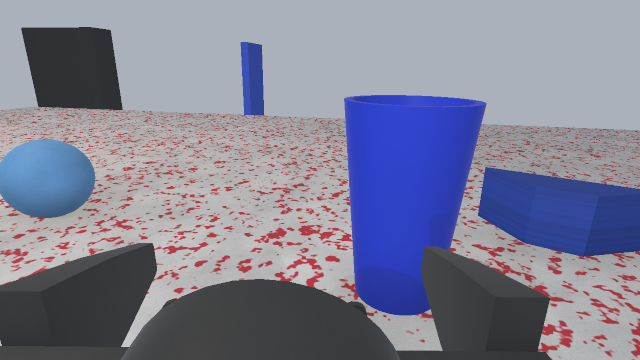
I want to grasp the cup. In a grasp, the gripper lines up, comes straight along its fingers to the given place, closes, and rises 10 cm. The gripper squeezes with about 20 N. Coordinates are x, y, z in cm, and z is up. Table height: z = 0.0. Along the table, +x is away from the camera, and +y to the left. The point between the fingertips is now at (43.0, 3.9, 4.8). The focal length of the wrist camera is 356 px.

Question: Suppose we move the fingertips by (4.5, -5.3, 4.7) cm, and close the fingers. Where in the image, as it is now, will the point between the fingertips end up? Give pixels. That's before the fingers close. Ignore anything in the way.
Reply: (420, 109)

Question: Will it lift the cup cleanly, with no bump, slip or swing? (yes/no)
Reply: yes

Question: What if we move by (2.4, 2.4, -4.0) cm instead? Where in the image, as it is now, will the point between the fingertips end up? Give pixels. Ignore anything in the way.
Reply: (240, 308)

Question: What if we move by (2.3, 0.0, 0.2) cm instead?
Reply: (293, 224)

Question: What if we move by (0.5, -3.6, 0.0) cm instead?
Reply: (389, 252)

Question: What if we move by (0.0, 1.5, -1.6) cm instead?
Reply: (247, 296)

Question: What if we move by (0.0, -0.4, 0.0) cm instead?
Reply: (301, 258)

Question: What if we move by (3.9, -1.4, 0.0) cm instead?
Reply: (326, 215)

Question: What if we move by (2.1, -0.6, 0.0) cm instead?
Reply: (307, 232)

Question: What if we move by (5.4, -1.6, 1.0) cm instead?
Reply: (330, 183)
